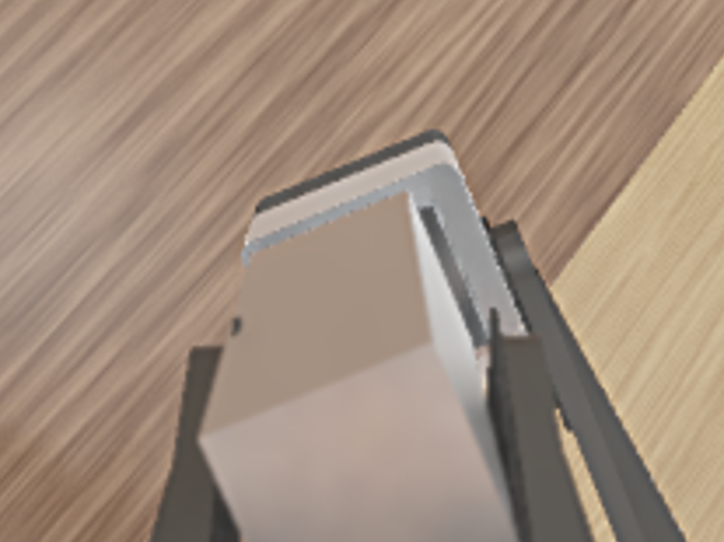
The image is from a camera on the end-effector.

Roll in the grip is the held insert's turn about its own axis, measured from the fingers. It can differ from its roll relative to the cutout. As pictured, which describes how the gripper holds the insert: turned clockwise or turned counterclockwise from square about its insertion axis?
It's held turned counterclockwise from square.

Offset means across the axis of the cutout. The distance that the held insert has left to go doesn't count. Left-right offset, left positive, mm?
3 mm

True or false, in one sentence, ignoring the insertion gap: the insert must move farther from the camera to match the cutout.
True, it must move farther from the camera.

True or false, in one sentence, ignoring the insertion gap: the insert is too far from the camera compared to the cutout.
False, it is not too far from the camera.
